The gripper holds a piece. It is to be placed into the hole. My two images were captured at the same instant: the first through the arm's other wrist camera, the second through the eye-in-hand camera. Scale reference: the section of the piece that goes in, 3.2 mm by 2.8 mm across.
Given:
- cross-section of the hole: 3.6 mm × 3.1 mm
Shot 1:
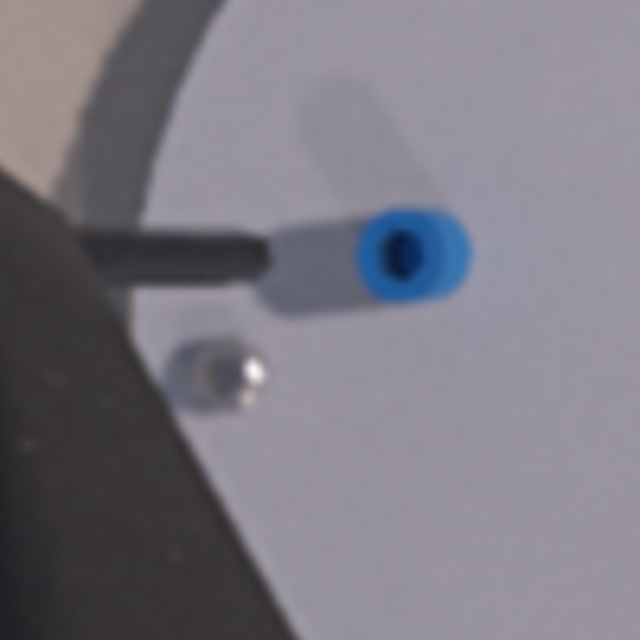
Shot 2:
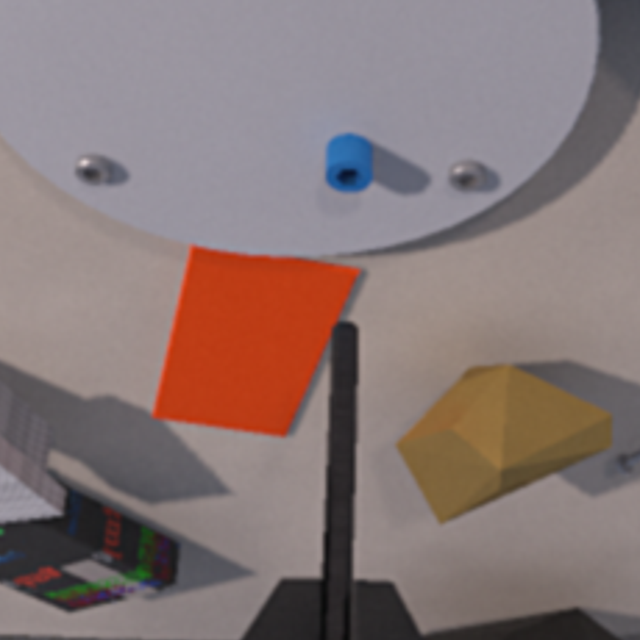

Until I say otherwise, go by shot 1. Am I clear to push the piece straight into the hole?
Yes. It's lined up and straight, so guide it straight in.
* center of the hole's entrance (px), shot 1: (400, 255)
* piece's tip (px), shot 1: (249, 257)
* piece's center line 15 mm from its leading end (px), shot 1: (125, 257)
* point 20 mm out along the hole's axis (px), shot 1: (271, 256)
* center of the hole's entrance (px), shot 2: (349, 177)
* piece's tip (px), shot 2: (345, 326)
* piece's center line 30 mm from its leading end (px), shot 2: (337, 567)
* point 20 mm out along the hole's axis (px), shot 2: (346, 304)
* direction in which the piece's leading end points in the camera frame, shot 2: [0.07, -0.87, 0.50]
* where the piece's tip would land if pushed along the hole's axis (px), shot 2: (349, 177)
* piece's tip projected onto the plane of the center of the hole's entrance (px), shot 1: (401, 255)
